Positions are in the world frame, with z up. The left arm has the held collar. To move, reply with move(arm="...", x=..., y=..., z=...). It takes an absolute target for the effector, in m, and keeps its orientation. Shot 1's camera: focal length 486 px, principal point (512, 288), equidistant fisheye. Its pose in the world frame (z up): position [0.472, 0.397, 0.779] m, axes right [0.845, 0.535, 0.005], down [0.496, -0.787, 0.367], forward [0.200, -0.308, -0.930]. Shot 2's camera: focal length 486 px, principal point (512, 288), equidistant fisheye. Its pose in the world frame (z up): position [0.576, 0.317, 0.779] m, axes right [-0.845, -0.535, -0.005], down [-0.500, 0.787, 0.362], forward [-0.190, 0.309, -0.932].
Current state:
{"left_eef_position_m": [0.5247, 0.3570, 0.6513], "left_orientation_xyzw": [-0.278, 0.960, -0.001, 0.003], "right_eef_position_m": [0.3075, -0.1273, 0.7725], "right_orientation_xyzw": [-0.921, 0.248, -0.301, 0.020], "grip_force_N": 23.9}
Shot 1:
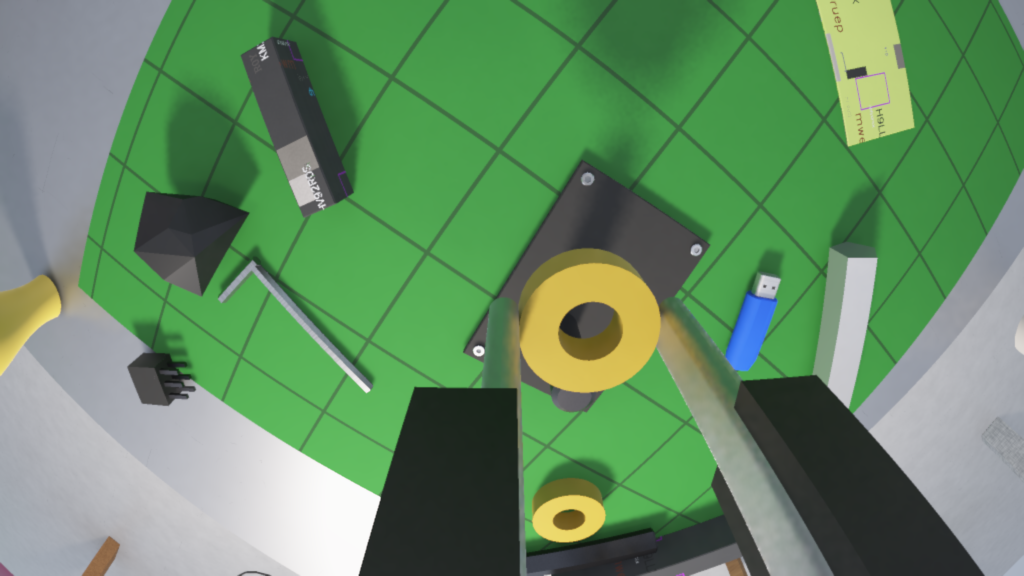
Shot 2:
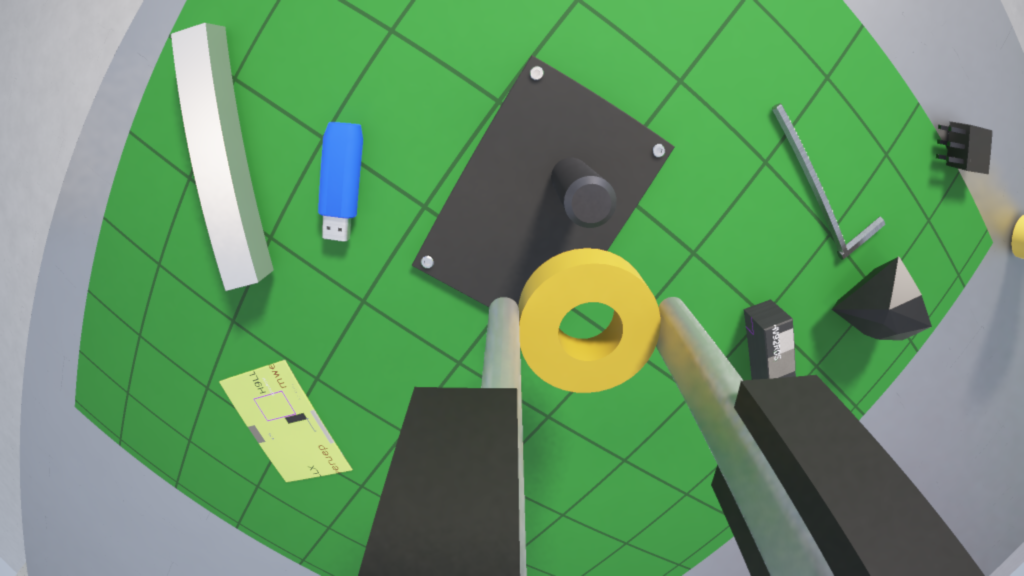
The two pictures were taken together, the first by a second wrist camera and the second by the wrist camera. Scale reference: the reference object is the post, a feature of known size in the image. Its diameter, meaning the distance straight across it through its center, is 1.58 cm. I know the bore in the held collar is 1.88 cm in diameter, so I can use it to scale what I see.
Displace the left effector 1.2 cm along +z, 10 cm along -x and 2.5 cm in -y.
move(arm="left", x=0.4247, y=0.3320, z=0.6633)
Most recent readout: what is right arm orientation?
[-0.921, 0.248, -0.301, 0.020]
